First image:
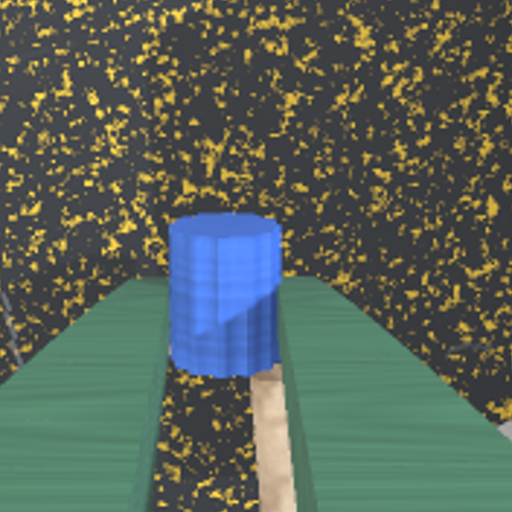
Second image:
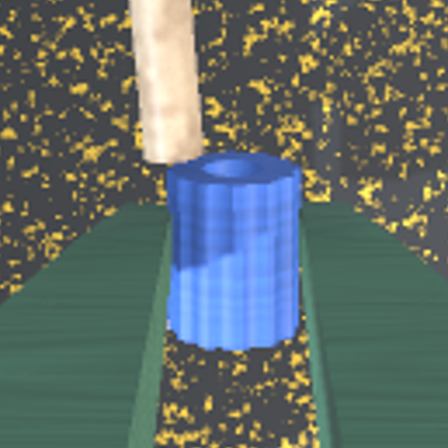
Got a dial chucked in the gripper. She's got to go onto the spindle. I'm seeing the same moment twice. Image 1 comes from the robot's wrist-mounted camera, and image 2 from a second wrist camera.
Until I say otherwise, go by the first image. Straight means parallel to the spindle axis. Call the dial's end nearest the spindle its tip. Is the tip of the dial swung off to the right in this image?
No.

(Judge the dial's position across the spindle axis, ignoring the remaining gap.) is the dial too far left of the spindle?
yes
